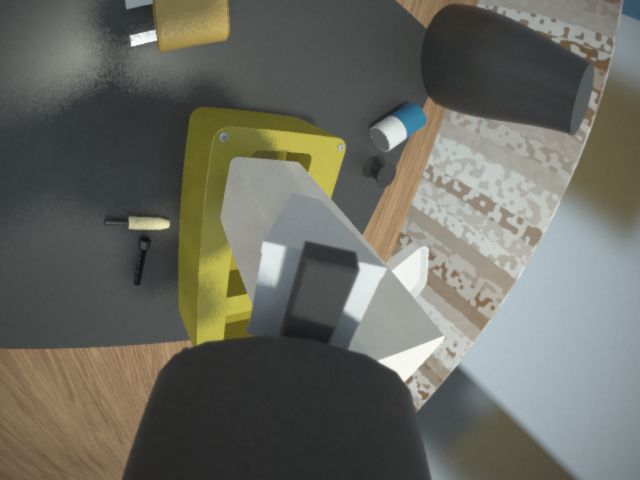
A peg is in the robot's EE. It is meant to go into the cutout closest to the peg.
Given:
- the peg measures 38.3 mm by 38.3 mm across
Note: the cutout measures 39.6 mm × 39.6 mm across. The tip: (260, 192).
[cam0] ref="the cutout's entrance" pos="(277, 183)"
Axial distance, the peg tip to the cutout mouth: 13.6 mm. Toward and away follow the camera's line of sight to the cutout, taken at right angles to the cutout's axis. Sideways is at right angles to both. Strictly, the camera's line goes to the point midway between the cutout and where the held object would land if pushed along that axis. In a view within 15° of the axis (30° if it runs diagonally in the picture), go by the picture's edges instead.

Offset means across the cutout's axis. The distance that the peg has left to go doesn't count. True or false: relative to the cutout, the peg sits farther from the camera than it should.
False
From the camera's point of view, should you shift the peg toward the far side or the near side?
The far side
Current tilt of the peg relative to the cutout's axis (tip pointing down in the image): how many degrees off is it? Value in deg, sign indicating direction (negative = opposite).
-8
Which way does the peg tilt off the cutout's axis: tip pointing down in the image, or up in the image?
up
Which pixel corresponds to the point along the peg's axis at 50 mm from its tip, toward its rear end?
(296, 254)
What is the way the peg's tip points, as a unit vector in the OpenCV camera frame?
[-0.43, -0.62, 0.66]
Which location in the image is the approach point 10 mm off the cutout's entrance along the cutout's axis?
(285, 190)
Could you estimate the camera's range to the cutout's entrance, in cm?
18.5 cm
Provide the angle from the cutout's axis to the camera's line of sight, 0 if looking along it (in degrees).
37 degrees
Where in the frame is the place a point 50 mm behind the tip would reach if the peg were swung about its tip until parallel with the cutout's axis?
(311, 244)
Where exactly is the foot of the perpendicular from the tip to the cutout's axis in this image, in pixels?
(288, 193)
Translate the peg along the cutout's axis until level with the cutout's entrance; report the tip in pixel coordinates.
(250, 182)
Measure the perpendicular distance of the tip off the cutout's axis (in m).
0.0176 m
